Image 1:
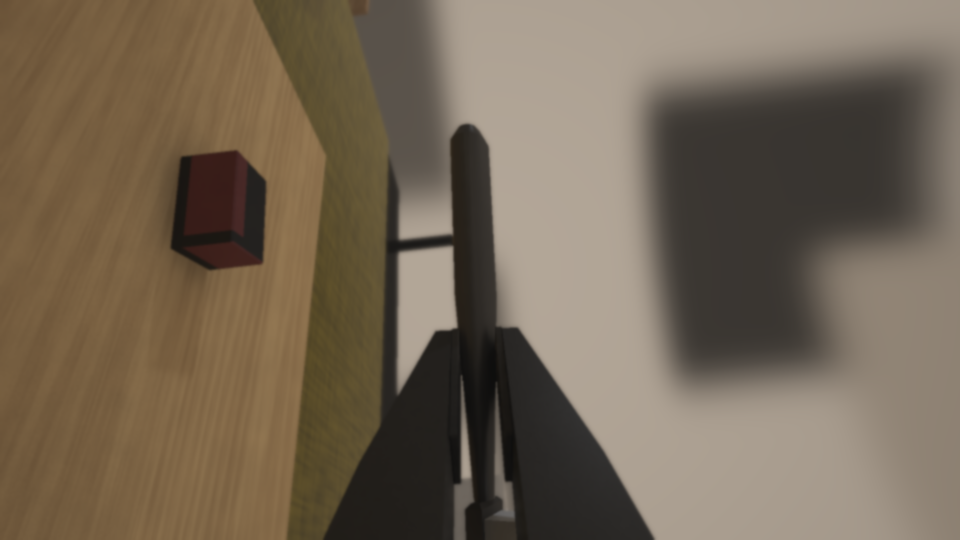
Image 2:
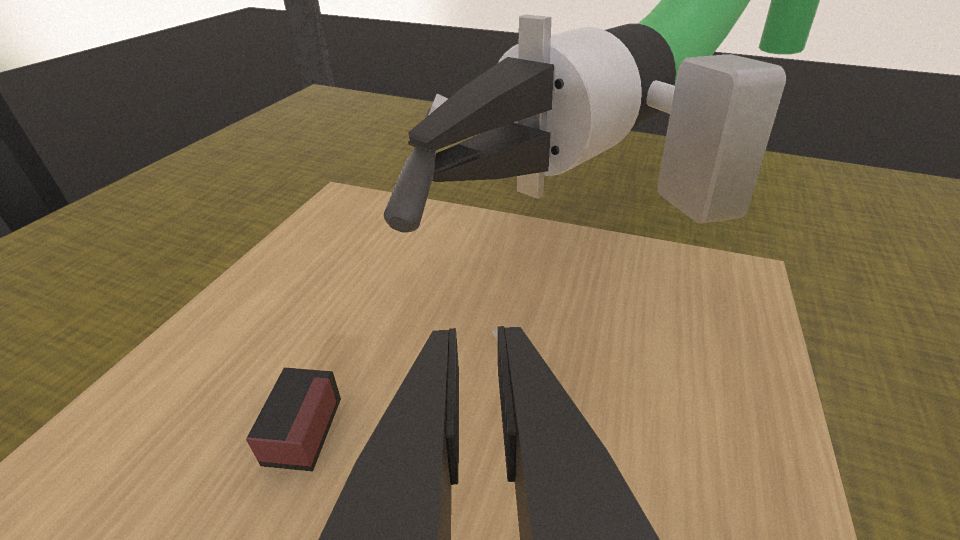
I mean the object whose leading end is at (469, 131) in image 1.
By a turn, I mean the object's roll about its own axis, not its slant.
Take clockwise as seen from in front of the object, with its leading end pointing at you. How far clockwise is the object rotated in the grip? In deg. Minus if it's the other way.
26

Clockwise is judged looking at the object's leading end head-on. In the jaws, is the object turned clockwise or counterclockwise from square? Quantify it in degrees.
clockwise, 26°

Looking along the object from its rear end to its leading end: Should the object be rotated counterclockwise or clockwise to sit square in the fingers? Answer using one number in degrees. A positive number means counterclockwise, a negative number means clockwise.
-26

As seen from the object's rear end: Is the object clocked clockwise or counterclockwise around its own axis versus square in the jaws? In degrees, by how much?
counterclockwise, 26°
